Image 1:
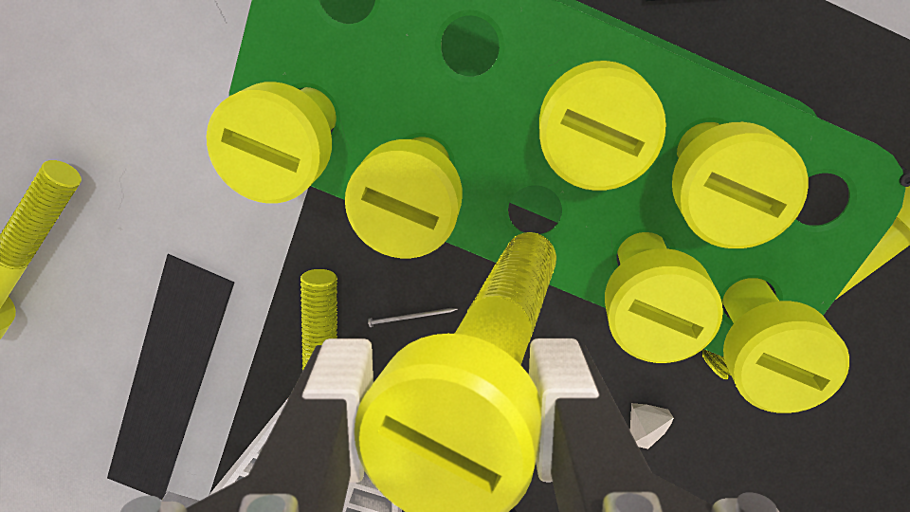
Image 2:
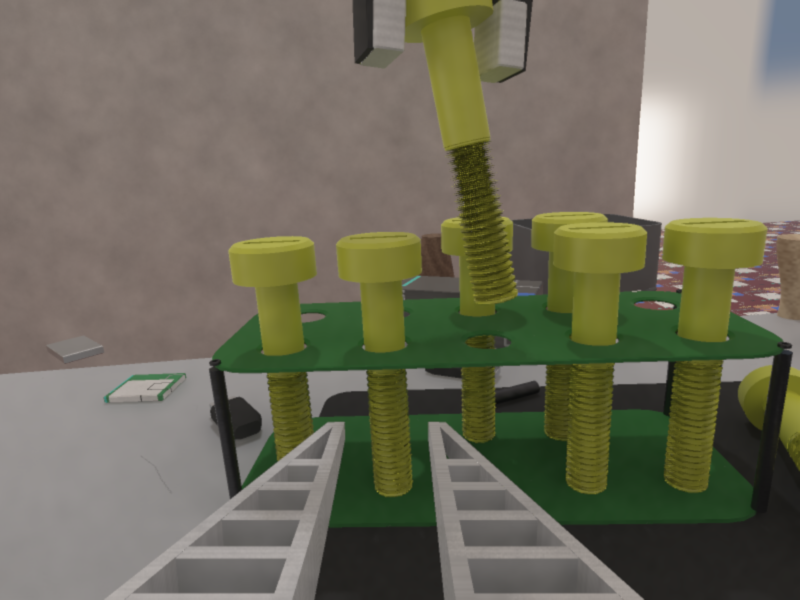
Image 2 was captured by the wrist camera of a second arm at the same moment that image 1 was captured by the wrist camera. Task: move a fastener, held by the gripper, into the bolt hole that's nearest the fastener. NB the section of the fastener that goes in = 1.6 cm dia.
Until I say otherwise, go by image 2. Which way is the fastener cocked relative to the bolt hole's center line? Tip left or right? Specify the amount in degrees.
right, 10.0°
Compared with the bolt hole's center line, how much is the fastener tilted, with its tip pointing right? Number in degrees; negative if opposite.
+10.0
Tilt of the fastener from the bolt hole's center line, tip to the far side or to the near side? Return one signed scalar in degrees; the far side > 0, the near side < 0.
-1.2
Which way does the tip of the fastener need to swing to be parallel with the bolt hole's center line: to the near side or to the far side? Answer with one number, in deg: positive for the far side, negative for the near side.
+1.2
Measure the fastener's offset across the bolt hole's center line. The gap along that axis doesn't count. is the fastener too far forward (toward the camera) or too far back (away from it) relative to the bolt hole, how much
too far forward, 7.2 mm
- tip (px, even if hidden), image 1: (530, 256)
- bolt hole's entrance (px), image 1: (535, 211)
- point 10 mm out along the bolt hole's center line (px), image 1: (535, 223)
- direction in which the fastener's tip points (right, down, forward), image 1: [0.24, -0.31, 0.92]
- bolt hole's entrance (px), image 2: (487, 339)
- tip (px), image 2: (496, 298)
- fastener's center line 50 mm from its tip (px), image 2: (469, 154)
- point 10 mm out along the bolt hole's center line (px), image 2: (487, 313)
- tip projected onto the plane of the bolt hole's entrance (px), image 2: (496, 346)
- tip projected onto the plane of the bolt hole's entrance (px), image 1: (530, 233)
